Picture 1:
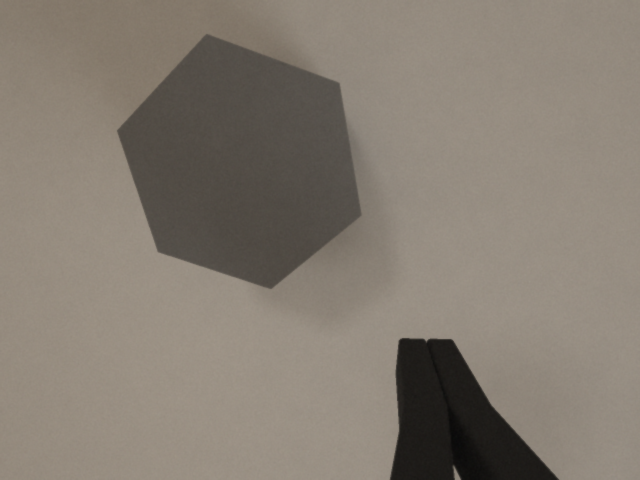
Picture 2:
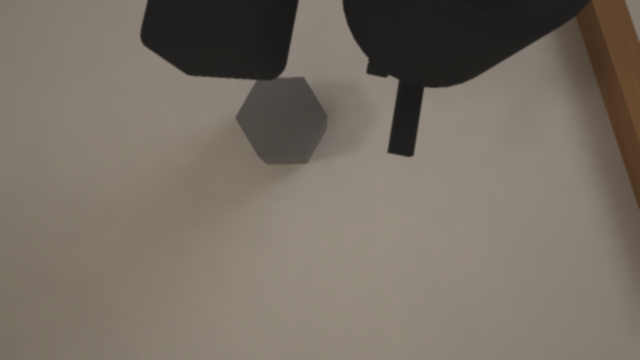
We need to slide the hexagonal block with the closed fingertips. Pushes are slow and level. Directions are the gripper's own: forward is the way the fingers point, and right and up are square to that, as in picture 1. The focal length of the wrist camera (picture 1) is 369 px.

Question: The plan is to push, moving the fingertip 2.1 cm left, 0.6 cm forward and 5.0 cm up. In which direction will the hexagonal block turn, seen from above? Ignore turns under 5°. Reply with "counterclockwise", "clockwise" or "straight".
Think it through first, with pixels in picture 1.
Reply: The push goes from (423, 357) to (344, 157).
In picture 1, it goes mostly up.
The center of mass is at (259, 164). Projected to the push's height, it's at (252, 168).
The push's line passes right of the center of mass.
Pushing up, right of the center of mass, turns it counterclockwise.
Answer: counterclockwise

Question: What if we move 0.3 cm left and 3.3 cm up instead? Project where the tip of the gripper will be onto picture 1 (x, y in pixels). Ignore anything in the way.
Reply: (428, 239)

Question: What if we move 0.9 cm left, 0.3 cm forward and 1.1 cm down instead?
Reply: (382, 380)
